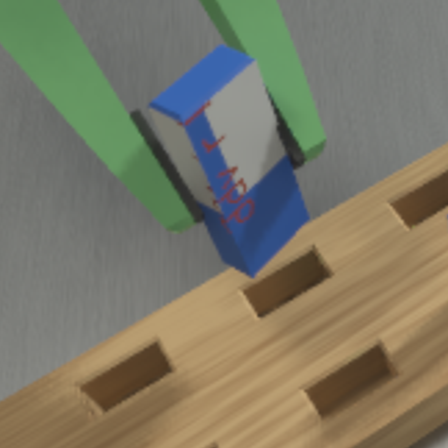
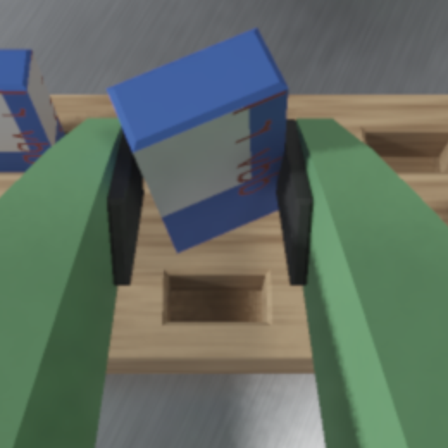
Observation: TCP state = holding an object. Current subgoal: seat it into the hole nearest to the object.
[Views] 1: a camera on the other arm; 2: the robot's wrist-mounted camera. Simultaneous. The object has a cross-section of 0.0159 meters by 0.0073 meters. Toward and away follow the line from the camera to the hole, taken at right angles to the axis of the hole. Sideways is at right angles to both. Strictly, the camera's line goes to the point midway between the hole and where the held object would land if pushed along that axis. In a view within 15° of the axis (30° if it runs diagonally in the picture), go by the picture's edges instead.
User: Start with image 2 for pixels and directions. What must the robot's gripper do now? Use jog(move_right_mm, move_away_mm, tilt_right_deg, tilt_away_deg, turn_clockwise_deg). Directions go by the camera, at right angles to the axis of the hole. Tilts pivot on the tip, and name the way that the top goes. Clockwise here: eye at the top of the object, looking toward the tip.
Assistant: jog(0.2, -6.4, 4, 4, 23)
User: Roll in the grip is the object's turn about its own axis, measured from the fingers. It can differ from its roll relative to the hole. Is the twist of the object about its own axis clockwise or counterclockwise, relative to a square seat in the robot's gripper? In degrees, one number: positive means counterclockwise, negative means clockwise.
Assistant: 22.9
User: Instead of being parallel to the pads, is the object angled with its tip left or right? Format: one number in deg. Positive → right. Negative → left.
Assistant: 3.7
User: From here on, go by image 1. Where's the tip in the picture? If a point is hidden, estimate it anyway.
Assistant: (268,242)
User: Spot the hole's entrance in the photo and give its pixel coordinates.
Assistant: (285,282)
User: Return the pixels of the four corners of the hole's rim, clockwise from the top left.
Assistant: (240,289), (311,247), (330,274), (258,317)
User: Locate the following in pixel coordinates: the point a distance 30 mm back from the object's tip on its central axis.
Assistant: (219,124)
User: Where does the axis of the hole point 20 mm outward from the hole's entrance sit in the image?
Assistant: (258,229)
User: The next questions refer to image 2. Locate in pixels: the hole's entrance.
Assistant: (217,297)
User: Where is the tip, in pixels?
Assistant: (218,211)
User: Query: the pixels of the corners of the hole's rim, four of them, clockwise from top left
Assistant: (167,273), (266,273), (267,321), (166,321)
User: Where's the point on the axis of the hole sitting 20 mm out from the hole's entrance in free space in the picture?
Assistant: (218,260)
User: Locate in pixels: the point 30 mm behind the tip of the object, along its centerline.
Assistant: (203,126)
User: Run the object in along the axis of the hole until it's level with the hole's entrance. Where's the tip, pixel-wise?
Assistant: (217,260)
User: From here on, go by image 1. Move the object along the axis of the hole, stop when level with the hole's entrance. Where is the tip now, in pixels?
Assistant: (299,303)
